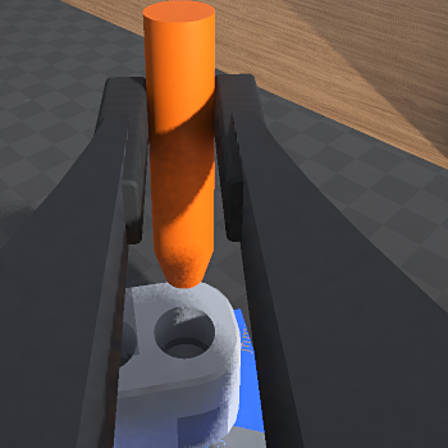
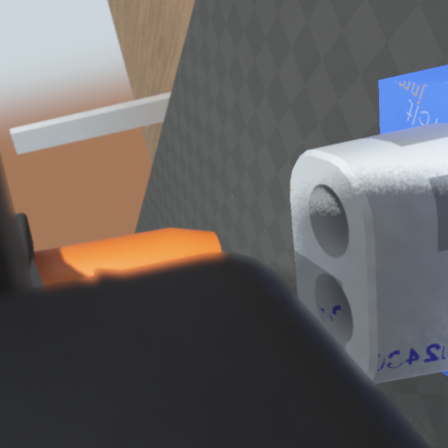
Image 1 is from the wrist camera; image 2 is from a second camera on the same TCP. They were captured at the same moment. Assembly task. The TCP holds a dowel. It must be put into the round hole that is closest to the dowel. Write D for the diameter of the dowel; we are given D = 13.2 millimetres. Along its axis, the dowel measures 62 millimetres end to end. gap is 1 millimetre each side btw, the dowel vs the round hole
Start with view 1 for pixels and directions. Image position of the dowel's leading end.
(184, 274)
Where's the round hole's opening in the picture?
(184, 331)
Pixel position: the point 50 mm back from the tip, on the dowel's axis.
(180, 70)
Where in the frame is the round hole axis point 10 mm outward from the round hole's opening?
(183, 302)
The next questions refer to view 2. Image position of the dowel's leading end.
(216, 253)
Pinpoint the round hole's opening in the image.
(327, 221)
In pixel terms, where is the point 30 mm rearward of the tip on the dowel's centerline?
(66, 278)
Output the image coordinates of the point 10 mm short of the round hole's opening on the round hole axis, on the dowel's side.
(277, 231)
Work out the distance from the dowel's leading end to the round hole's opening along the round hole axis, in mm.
23.5 mm
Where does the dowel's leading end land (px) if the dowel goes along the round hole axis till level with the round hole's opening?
(339, 228)
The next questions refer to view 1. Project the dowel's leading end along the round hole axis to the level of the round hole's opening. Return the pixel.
(186, 345)
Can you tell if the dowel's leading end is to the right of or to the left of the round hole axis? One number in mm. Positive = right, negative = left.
0.3
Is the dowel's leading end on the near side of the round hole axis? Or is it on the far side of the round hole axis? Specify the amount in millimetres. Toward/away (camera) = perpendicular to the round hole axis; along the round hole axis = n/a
near side, 4.1 mm
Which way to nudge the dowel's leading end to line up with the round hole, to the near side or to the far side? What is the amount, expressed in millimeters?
far side, 4.1 mm
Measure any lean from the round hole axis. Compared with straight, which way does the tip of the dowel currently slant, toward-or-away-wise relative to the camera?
Toward the camera
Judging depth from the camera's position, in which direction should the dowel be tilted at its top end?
Toward the camera's position
